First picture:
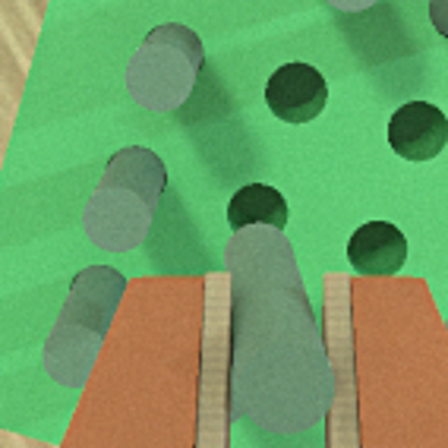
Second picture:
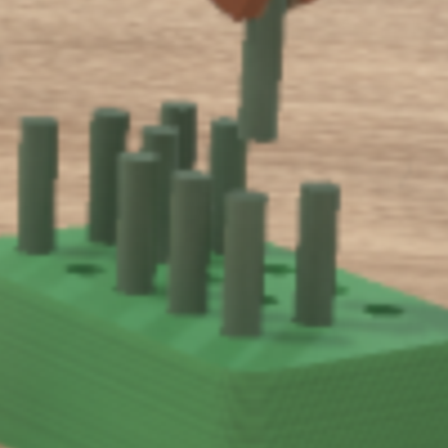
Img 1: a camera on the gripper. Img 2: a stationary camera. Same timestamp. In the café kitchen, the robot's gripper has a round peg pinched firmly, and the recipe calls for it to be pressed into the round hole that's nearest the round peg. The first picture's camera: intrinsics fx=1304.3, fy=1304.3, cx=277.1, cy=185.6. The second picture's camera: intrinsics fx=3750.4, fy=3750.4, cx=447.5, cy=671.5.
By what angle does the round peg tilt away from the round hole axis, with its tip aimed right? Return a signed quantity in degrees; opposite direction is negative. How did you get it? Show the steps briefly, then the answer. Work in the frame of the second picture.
Tip at (256, 138)
10 mm back along its center line: (260, 77)
If it were straight, that would be at (259, 77)
The difference has a component of 1.5 px right
At about 6.22 px/mm, that's 1.5 / 6.22 = 0.2 mm
Its back end leans asin(0.2 / 10) = 1° that way, so its tip points left
Final answer: -1
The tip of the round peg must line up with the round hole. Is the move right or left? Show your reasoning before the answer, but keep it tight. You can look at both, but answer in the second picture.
Tip at (256, 138), round hole at (259, 300)
Gap along the axis ≈ 26.7 mm
Pushed straight in, it lands at (249, 298)
Its miss has a component of 9.3 px left
Scale that way ≈ 6.09 px/mm
Offset = 9.3 / 6.09 = 1.5 mm
Final answer: Right
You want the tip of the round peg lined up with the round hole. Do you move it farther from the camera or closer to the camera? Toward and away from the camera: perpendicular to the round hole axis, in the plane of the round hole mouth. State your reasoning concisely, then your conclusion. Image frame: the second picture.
The second picture: tip at (256, 138), round hole at (259, 300)
The first picture: tip at (258, 256), round hole at (257, 213)
Let g be the gap along the axis, d the offset away from the second picture's camera, and s the offset to the right in the second picture
s ≈ -1.5 mm
In the second picture it looks 26.0 mm out along the axis: 0.97 g + 0.26 d = 26.0
In the first picture it looks -0.1 mm across the axis (right is positive): 0.84 d + 0.54 s = -0.1
Solving: g = 26.6 mm, d = 0.8 mm
Final answer: Closer
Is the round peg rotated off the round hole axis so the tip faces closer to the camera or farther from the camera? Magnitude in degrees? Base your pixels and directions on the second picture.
Closer, 2°
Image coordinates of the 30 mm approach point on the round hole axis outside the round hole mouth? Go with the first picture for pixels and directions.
(260, 284)
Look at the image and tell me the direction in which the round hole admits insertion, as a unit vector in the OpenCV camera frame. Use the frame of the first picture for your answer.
[-0.02, -0.20, 0.98]
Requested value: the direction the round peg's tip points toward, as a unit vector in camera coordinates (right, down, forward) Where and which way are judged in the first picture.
[-0.07, -0.20, 0.98]
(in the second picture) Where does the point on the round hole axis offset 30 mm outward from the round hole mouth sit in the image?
(267, 120)
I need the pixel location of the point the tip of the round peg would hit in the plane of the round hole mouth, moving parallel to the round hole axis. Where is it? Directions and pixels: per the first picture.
(256, 198)
